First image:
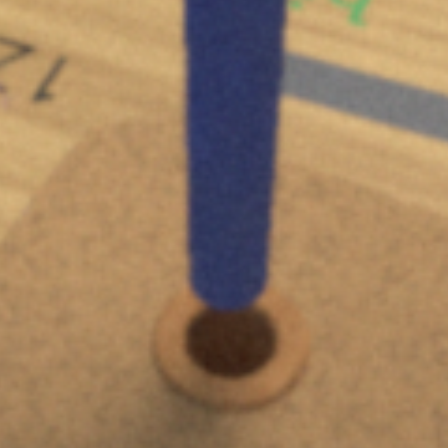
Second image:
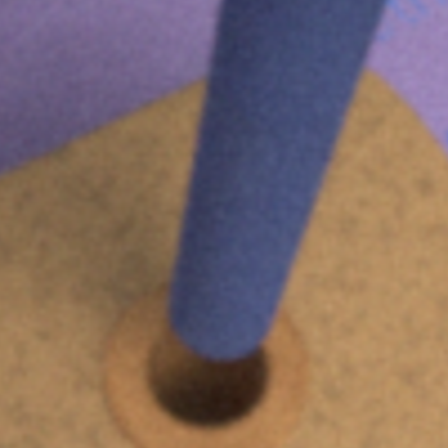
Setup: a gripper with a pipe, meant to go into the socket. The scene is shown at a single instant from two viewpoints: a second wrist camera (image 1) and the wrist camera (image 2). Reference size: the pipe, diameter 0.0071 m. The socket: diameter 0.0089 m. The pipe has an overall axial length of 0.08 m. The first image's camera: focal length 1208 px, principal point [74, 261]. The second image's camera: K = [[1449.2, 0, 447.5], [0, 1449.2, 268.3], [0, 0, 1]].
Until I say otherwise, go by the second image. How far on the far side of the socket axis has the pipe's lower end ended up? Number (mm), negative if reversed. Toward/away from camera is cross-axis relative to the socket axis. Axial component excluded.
0.5
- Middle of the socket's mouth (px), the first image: [230, 337]
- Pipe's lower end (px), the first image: [227, 277]
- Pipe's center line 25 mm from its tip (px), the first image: [233, 75]
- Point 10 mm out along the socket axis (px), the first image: [232, 276]
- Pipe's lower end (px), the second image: [221, 308]
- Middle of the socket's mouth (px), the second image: [208, 367]
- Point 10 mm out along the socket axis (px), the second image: [221, 317]
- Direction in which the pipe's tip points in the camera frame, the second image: [-0.24, 0.40, 0.89]
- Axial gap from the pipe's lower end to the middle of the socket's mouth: 10.2 mm
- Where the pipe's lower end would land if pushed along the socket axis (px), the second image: [207, 361]
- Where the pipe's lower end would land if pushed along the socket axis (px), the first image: [226, 340]
